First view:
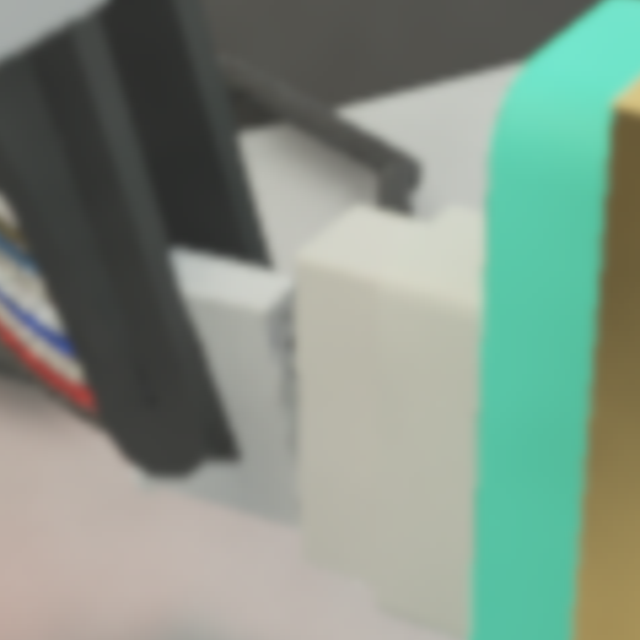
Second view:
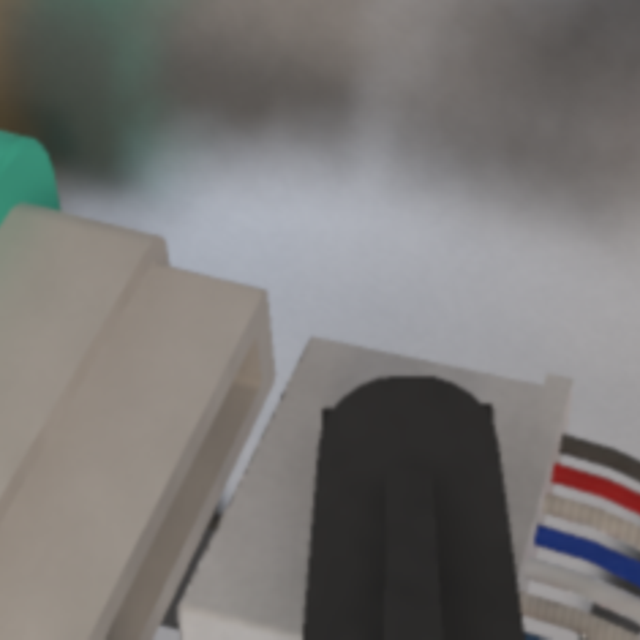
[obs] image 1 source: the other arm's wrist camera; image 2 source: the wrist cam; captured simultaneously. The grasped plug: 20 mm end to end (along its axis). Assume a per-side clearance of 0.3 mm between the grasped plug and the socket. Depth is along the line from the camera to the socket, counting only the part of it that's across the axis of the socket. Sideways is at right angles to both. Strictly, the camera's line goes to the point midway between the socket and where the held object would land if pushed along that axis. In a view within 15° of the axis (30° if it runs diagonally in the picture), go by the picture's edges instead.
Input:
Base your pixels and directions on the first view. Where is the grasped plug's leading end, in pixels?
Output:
[302, 410]
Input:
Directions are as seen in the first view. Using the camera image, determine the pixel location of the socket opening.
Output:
[329, 389]
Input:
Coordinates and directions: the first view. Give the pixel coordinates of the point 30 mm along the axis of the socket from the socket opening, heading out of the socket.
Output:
[68, 309]
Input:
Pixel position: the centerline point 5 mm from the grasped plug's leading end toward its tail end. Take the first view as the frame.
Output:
[257, 398]
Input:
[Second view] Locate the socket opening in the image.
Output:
[185, 510]
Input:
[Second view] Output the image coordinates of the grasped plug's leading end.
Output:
[250, 484]
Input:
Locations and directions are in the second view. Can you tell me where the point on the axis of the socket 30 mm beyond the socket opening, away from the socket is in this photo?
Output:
[606, 630]
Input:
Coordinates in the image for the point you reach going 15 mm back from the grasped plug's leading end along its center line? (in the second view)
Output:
[455, 532]
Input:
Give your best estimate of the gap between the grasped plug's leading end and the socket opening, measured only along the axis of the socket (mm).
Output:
3
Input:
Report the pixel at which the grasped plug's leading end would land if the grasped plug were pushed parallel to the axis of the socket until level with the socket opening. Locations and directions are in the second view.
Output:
[206, 472]
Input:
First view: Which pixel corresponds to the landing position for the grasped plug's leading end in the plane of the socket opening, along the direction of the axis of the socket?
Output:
[333, 419]
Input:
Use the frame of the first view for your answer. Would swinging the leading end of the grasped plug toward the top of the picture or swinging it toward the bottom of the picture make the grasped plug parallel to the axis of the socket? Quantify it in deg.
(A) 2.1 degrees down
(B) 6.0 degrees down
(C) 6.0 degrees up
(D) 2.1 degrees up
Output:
A
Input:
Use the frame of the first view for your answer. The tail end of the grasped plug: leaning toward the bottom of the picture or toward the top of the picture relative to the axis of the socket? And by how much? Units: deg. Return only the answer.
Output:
2.1 degrees down
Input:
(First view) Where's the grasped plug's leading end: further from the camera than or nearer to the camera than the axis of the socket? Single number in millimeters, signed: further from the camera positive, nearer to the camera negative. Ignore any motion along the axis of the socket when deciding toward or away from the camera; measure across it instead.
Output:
3
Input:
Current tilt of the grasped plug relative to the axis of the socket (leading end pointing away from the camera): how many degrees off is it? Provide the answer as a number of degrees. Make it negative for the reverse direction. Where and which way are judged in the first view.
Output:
-1.3
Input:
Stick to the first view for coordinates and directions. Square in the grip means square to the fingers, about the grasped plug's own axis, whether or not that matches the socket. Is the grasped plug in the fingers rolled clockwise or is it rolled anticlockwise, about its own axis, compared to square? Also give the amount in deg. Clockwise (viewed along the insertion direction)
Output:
9.5 degrees clockwise
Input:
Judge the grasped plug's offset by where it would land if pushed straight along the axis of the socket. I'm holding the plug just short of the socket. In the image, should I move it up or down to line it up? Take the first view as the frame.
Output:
up
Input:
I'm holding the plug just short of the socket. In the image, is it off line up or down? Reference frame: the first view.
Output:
down
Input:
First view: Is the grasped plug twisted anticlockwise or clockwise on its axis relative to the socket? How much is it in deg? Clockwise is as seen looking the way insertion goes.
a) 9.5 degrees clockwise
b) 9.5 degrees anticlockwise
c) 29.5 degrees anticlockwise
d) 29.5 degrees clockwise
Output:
a
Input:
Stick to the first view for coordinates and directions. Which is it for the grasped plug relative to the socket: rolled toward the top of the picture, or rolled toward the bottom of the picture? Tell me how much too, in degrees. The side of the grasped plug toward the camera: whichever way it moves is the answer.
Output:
9.5 degrees down
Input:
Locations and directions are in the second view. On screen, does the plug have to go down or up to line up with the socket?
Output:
Down
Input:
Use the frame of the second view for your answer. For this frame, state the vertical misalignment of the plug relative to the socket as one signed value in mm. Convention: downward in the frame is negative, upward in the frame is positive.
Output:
+3 mm
